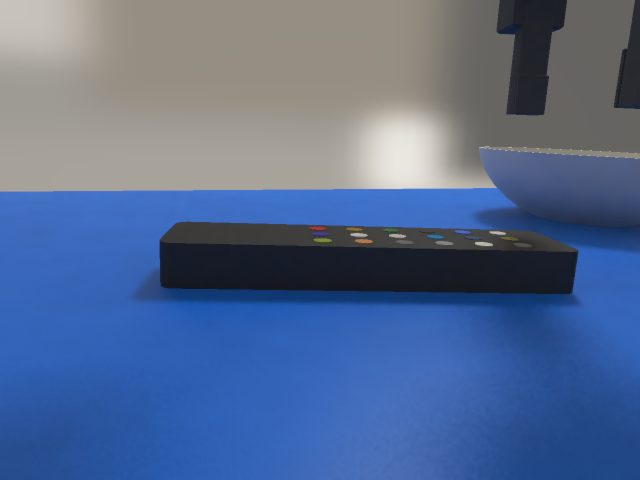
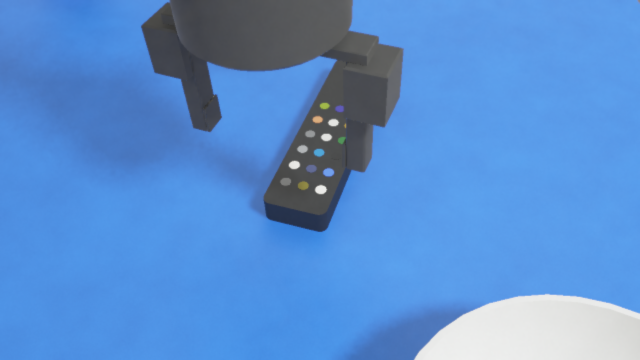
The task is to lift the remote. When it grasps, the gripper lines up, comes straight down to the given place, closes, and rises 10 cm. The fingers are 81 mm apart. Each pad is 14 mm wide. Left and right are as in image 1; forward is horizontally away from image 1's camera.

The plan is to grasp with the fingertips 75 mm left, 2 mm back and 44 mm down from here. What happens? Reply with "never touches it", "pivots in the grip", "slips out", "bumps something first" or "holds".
never touches it
